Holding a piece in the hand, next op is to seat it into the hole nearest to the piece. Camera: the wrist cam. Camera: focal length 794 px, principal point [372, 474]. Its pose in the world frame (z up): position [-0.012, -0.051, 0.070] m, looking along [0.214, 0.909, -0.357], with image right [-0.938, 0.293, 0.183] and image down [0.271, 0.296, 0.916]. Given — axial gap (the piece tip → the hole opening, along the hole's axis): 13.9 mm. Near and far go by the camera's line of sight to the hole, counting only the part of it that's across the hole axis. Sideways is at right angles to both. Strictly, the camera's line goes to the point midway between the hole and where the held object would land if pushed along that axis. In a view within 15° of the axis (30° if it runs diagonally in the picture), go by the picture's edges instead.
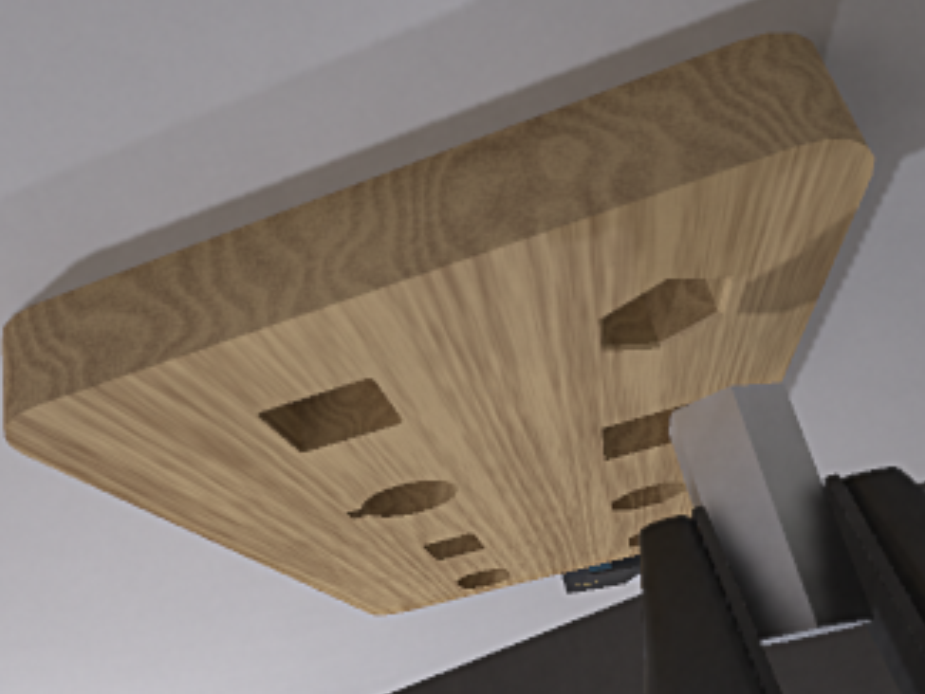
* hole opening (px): [663, 316]
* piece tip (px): [723, 408]
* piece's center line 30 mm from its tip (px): [796, 615]
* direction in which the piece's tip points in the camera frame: [-0.17, -0.93, 0.33]
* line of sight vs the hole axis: 64°
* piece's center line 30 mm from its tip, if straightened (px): [802, 614]
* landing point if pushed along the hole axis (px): [691, 325]

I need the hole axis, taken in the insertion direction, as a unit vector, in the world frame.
[0.00, 0.00, -1.00]

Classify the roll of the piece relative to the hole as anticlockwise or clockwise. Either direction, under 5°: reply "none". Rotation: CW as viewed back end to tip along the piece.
none

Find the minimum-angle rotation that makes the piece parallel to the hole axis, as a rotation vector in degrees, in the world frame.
[1, -1, 0]

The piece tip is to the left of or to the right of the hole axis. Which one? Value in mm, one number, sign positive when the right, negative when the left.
3

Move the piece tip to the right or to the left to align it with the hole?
left

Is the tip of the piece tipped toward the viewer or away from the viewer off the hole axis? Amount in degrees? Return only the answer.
toward, 1°

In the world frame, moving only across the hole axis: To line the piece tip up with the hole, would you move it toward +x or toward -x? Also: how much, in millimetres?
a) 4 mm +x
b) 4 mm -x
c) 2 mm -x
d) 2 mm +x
a

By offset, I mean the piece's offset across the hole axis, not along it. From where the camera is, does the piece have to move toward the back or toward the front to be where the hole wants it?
front
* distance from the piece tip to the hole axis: 7 mm
